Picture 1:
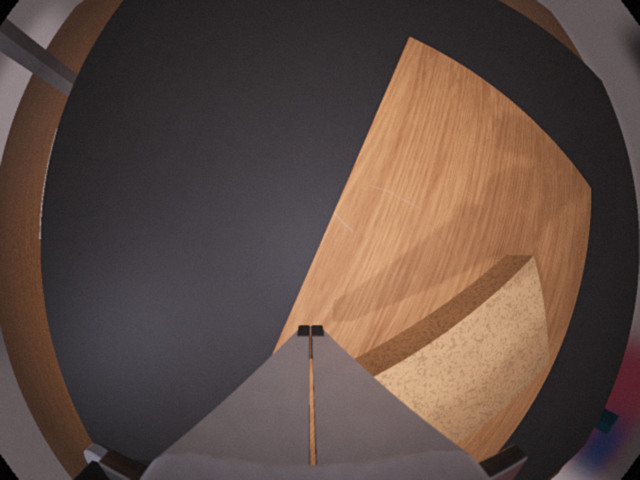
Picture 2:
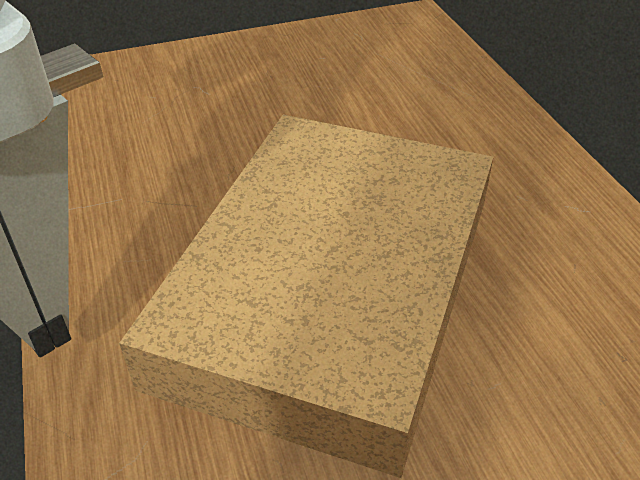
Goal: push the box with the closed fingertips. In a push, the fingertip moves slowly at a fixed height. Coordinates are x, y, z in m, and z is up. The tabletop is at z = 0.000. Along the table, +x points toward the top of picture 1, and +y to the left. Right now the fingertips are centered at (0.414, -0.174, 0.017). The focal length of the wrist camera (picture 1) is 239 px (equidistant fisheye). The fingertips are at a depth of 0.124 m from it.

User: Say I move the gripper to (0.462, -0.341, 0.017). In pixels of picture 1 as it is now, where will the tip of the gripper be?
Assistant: (532, 246)

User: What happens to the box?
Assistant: It slides along with almost no turn.

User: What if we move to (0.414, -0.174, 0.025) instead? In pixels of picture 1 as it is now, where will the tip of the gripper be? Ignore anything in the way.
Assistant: (310, 341)

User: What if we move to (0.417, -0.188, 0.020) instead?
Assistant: (337, 332)
